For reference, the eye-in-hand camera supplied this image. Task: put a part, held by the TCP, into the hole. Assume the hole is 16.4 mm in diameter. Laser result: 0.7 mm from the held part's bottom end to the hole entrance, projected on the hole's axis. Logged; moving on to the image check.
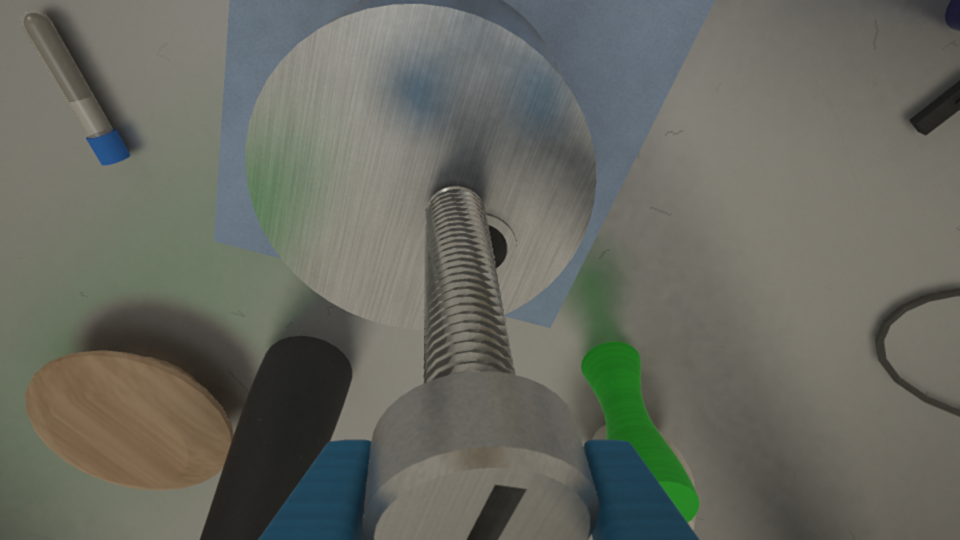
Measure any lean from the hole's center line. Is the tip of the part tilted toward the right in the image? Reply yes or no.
no
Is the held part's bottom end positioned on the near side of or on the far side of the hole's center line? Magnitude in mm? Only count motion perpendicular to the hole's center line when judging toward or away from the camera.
11 mm to the near side
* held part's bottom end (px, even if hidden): (455, 212)
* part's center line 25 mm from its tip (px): (459, 262)
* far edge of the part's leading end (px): (454, 236)
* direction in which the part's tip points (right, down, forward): [-0.08, -0.55, 0.83]
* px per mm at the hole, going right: 3.6
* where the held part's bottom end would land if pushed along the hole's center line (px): (455, 211)
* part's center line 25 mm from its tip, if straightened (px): (451, 262)
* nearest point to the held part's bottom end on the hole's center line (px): (477, 250)
